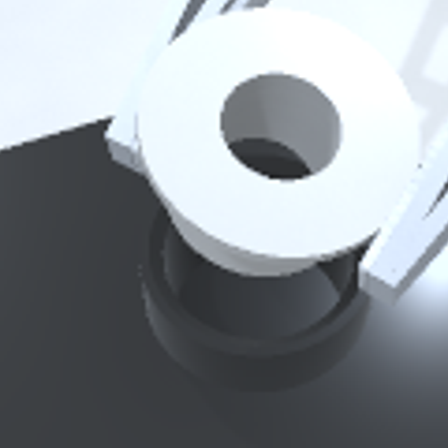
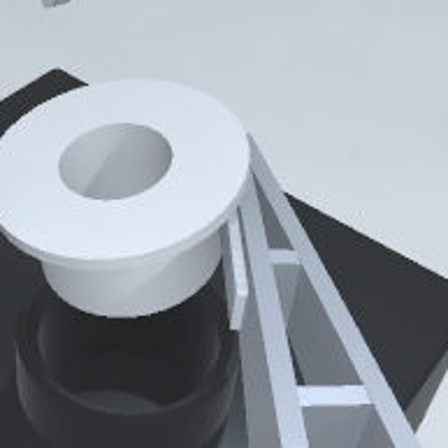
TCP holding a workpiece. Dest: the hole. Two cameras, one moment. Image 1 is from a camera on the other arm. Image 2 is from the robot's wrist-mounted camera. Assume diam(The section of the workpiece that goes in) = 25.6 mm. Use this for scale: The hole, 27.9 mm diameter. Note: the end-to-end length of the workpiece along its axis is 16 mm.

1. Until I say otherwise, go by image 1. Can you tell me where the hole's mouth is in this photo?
(258, 246)

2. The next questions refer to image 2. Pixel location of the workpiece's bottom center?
(131, 246)

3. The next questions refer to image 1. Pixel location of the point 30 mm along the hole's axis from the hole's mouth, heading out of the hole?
(258, 127)

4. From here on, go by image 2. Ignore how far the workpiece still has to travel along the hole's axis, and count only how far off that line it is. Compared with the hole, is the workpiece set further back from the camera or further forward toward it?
Further back

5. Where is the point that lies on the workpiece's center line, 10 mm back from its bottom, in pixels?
(122, 195)

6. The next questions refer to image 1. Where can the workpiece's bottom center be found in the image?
(259, 186)

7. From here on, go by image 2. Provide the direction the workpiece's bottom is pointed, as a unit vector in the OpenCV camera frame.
[0.15, 0.83, 0.54]

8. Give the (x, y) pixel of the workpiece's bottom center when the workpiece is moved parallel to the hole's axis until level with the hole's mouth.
(125, 325)

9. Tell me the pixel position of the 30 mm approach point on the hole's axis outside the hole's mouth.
(141, 186)

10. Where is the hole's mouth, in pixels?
(129, 329)

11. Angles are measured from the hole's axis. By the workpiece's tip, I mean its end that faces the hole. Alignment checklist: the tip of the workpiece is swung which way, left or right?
right

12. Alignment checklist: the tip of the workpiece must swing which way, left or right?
left

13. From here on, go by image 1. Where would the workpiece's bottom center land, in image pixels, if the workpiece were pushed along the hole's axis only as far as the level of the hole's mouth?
(259, 252)

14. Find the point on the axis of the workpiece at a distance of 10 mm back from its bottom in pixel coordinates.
(272, 150)

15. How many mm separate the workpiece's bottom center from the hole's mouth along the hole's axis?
17.7 mm

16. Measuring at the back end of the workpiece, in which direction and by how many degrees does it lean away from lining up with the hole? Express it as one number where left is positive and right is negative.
-9°

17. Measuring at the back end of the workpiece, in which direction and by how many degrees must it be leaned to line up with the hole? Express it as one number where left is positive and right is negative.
+9°
